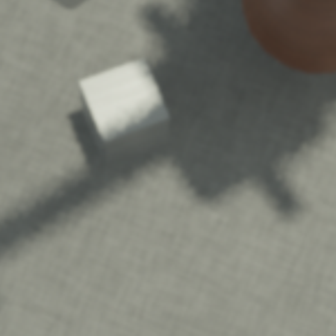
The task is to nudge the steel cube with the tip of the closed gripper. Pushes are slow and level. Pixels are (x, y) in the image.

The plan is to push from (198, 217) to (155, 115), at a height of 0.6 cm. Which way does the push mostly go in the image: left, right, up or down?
up

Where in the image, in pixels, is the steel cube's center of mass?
(124, 112)

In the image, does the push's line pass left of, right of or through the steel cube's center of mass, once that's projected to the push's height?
Right of it

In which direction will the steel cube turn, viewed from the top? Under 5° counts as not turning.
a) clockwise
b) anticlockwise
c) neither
b
